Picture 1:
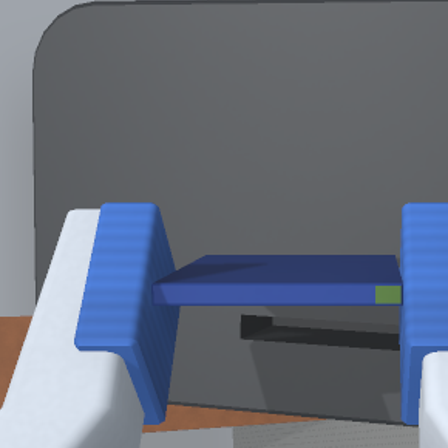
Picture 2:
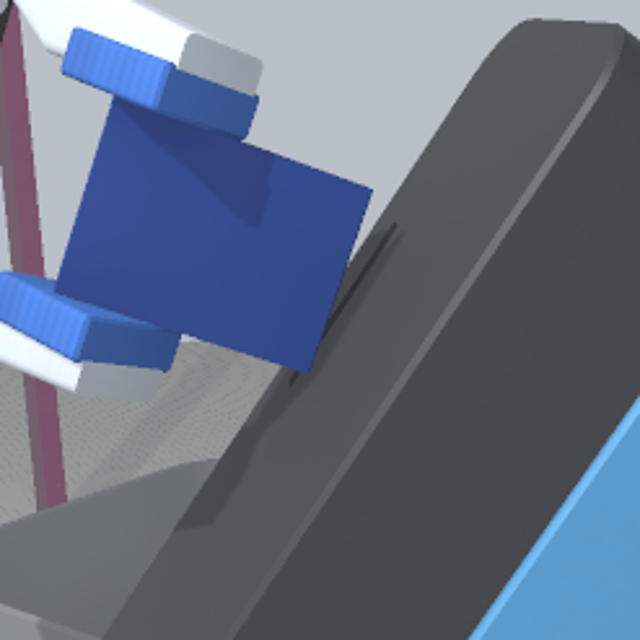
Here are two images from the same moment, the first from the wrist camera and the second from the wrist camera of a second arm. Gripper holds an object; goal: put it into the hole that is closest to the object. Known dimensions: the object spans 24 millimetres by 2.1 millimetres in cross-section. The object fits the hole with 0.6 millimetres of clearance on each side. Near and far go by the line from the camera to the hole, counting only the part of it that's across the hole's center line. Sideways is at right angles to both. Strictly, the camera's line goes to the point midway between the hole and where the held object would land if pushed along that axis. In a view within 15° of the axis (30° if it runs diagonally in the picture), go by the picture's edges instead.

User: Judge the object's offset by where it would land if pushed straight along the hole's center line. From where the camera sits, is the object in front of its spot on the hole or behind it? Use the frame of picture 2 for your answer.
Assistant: in front
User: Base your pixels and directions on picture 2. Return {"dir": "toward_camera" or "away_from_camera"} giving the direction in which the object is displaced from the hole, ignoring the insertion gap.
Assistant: {"dir": "toward_camera"}
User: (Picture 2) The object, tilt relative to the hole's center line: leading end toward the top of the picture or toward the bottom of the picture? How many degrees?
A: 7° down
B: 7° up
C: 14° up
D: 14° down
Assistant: C
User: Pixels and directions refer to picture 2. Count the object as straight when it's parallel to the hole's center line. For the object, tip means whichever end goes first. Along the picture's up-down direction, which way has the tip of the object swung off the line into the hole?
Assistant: Upward
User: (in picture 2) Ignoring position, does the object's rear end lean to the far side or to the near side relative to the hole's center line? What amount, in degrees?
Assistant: 1° to the far side
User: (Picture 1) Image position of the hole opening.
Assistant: x=330, y=333
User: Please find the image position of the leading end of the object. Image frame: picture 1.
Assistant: x=300, y=263
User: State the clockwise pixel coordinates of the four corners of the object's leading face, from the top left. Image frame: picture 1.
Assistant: x=206, y=254, x=395, y=254, x=395, y=271, x=206, y=271
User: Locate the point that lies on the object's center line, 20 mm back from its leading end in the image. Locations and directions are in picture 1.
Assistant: x=287, y=280
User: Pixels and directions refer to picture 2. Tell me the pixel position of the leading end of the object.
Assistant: x=340, y=282
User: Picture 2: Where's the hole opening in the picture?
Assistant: x=342, y=304
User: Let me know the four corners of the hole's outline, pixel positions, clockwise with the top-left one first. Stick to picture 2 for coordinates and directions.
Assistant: x=394, y=221, x=398, y=225, x=290, y=387, x=288, y=381
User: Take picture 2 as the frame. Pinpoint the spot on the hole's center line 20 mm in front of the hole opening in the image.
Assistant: x=210, y=220
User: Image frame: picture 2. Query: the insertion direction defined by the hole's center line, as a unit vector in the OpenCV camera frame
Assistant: [0.80, 0.49, 0.34]
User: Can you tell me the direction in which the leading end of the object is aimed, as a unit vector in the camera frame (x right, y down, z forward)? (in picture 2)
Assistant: [0.91, 0.28, 0.30]
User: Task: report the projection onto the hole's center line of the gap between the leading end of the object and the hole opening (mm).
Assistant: 3.9
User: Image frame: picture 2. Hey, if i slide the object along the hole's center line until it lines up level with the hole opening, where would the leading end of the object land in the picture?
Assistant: x=366, y=298
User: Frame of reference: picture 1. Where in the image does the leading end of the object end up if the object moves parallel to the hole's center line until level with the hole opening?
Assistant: x=309, y=260
